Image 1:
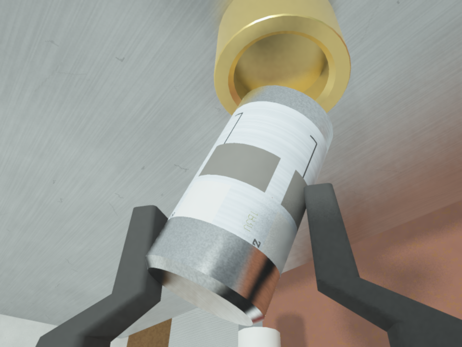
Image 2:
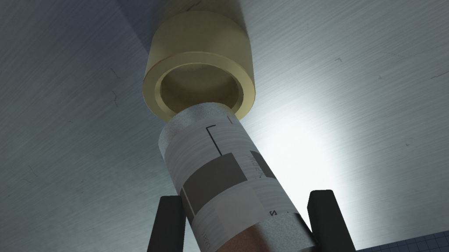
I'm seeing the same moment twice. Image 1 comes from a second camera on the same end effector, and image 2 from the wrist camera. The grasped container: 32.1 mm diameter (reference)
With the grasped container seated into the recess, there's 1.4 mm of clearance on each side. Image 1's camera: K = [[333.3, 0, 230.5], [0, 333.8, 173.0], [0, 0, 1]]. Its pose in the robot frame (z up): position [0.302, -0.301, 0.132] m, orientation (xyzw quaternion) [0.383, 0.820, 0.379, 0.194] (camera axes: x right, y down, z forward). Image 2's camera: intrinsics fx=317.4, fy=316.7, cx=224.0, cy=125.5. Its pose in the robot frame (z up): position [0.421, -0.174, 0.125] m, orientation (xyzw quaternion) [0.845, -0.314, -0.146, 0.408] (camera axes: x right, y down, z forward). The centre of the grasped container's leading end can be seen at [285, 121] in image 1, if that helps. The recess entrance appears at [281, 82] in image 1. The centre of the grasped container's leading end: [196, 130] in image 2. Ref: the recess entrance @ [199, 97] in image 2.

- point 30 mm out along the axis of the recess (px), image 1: [287, 140]
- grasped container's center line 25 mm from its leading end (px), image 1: [257, 179]
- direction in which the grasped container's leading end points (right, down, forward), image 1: [0.42, -0.76, 0.49]
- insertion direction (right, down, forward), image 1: [0.03, -0.77, 0.64]
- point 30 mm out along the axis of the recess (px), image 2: [196, 154]
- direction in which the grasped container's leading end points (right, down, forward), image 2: [-0.42, -0.69, 0.59]
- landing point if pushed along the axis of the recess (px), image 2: [198, 94]
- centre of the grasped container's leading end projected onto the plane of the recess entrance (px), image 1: [281, 85]
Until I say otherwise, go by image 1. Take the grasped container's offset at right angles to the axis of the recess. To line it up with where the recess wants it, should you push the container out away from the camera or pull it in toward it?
Pull in
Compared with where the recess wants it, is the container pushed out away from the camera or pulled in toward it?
Pushed out
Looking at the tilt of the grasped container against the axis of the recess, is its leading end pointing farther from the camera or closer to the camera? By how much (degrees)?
1° closer
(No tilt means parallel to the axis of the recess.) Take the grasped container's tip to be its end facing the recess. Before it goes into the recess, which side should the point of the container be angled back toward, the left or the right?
It should be angled back toward the left.
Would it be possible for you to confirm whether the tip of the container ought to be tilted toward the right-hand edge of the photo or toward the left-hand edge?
It ought to be tilted toward the left-hand edge.
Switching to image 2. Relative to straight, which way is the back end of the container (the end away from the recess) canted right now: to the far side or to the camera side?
Camera side
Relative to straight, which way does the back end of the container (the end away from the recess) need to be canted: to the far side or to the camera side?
Far side
